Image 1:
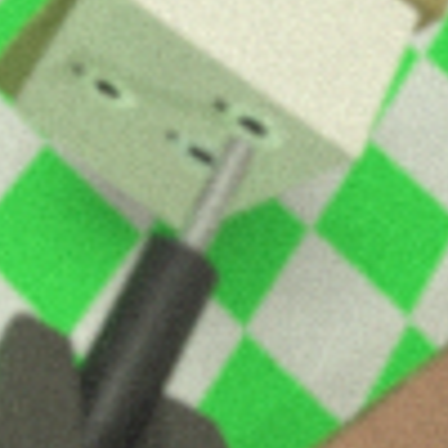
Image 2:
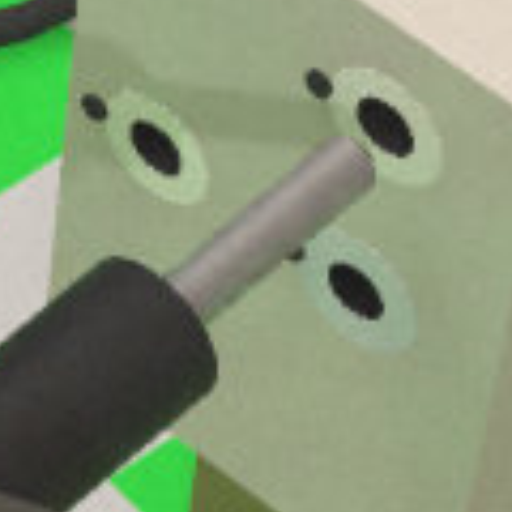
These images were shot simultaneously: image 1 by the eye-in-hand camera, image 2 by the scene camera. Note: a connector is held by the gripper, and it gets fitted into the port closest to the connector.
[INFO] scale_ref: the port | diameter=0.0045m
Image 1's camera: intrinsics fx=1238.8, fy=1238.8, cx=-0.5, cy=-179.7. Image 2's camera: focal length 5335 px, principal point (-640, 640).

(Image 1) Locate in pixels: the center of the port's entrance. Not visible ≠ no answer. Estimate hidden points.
(252, 126)
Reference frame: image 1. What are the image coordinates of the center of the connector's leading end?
(243, 143)
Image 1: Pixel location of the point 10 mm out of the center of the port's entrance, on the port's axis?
(222, 188)
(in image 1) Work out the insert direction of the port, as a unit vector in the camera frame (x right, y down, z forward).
[0.50, -0.68, 0.54]
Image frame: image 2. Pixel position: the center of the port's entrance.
(385, 126)
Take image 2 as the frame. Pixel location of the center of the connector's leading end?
(356, 157)
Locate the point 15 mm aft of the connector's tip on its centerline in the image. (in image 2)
(187, 298)
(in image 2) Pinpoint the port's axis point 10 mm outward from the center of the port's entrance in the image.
(277, 222)
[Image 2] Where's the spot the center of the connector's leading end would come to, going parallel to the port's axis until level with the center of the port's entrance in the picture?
(384, 132)
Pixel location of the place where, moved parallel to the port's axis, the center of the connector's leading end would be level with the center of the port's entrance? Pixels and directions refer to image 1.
(251, 127)
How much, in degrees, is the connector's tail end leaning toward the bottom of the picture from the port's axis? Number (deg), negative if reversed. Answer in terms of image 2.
-1
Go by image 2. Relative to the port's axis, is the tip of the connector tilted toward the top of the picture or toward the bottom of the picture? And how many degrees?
1° down
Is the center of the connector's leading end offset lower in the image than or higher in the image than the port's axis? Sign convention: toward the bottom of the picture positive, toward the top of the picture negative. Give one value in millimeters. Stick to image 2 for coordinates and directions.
0.2
